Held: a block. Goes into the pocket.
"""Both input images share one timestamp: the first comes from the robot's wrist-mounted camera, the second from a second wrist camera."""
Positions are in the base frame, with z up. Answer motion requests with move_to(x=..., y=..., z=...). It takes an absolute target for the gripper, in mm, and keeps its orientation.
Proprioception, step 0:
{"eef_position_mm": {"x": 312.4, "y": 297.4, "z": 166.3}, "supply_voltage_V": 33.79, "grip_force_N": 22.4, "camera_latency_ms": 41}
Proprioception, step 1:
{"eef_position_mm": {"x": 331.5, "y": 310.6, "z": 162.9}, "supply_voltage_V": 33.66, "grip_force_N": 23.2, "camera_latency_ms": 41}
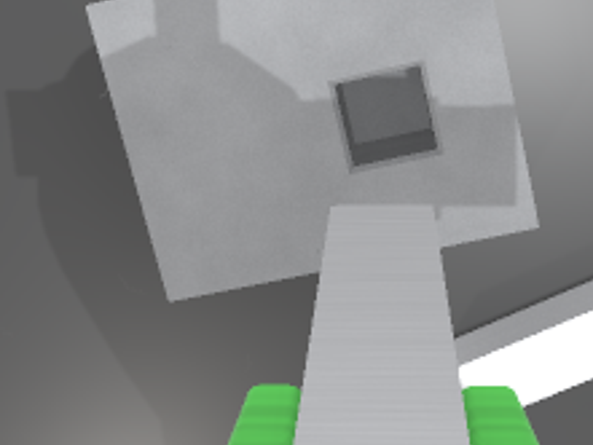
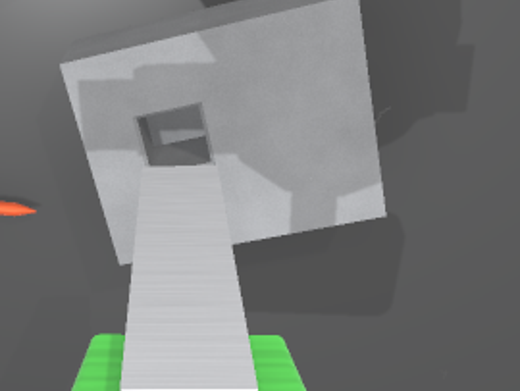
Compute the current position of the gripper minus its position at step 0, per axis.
{"x": 19.1, "y": 13.2, "z": -3.4}
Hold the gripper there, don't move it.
move_to(x=331.5, y=310.6, z=162.9)
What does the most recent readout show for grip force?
23.2 N
